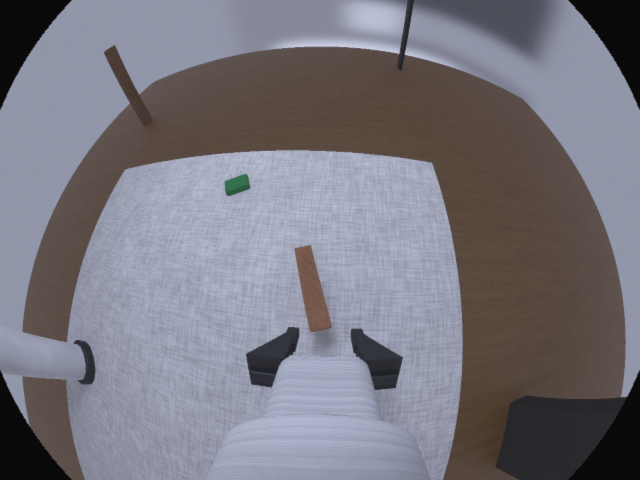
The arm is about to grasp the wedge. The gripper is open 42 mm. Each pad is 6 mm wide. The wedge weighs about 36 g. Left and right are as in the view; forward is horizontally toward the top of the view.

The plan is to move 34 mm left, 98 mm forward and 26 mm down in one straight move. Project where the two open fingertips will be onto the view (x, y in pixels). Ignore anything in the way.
[274, 239] and [312, 239]

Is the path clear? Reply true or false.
true
